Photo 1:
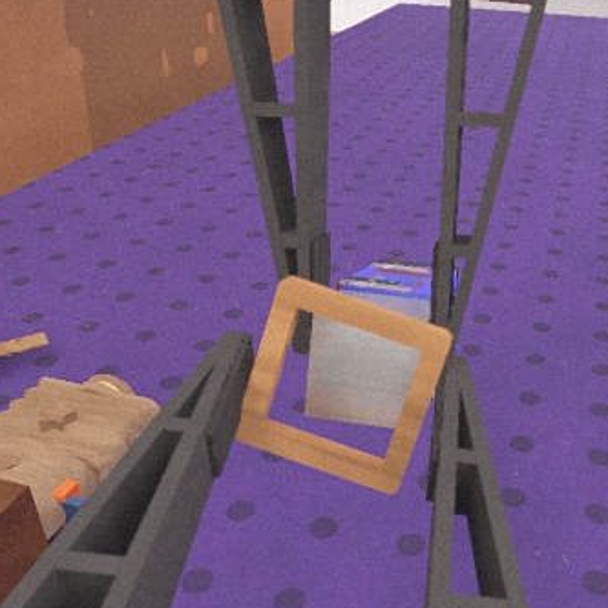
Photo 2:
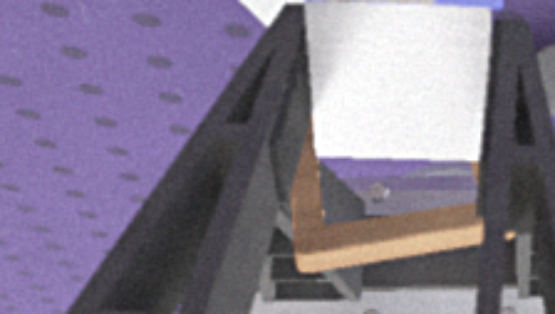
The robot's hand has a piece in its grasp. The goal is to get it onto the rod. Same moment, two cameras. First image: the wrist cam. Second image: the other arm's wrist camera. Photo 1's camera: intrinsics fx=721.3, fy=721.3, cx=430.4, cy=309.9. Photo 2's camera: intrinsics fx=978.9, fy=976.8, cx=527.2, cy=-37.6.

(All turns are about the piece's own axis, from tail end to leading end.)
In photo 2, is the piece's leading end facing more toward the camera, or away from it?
Toward
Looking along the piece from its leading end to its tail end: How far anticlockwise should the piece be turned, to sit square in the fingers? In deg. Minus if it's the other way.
-13
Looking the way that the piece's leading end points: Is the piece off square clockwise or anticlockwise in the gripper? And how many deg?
13 degrees clockwise
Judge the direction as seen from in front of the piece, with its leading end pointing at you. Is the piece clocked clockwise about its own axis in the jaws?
No
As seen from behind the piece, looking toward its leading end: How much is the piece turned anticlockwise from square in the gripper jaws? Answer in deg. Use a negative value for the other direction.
-13
